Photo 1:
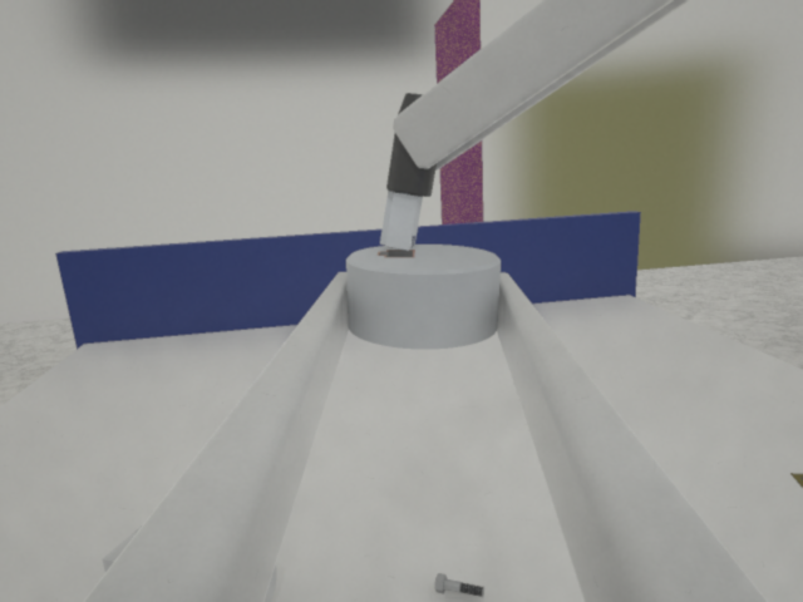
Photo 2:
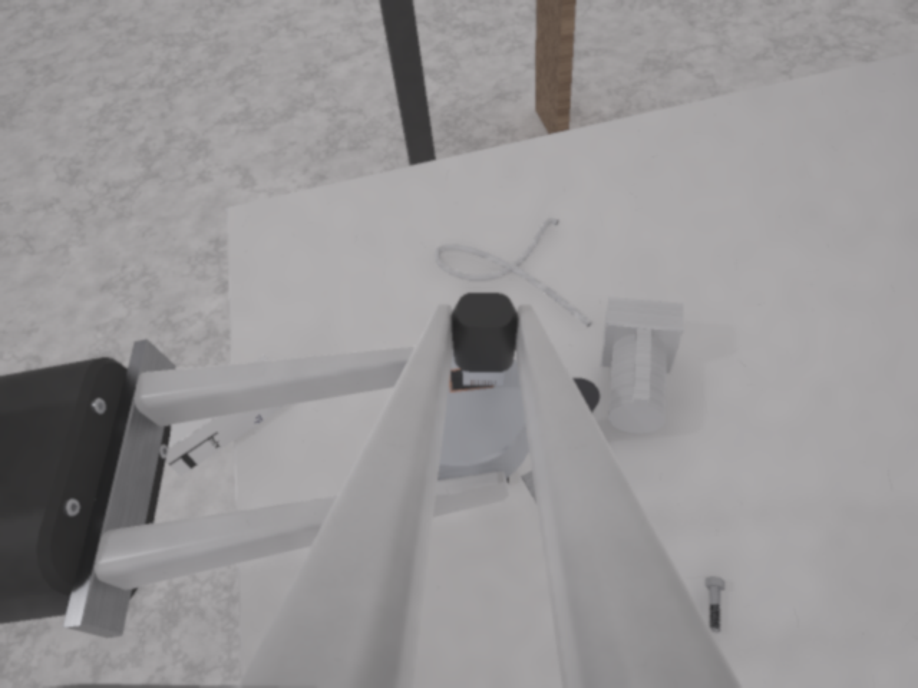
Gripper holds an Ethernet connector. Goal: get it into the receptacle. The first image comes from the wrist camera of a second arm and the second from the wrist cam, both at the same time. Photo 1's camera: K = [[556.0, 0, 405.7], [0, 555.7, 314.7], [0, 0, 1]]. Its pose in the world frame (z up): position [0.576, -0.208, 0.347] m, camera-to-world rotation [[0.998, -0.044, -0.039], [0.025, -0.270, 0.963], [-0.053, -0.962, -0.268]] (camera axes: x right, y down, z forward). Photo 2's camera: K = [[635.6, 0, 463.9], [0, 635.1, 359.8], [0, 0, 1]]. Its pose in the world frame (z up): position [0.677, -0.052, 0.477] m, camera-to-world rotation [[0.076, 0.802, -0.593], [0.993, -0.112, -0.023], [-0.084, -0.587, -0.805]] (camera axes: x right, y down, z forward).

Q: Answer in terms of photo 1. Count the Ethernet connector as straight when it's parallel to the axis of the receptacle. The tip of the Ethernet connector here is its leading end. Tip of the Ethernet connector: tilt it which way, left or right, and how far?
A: 9.2° to the right
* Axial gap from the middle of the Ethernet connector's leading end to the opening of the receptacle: 1.1 mm
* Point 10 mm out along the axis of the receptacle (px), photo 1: (400, 217)

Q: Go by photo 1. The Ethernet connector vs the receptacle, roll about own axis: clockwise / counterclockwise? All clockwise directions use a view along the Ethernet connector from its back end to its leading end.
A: Clockwise

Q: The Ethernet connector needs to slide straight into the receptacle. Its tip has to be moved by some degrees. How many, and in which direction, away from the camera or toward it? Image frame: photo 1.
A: 2.8 degrees, away from the camera.
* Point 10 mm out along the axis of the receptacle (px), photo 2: (467, 360)
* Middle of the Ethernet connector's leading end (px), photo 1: (400, 247)
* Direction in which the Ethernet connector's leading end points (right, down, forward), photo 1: [-0.16, 0.96, 0.23]
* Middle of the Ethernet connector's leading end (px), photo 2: (483, 374)
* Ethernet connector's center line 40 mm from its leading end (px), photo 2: (484, 309)
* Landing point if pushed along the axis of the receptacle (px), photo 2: (483, 376)
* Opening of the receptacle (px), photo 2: (470, 378)

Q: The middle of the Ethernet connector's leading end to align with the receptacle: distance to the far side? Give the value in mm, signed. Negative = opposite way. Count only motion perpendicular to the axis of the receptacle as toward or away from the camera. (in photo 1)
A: -3.9

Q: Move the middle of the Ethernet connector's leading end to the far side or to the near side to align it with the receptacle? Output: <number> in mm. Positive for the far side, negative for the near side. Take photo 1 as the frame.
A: -3.9
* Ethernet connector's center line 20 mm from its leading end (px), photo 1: (411, 175)
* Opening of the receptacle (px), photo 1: (400, 253)
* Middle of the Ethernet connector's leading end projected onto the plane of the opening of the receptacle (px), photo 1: (400, 251)
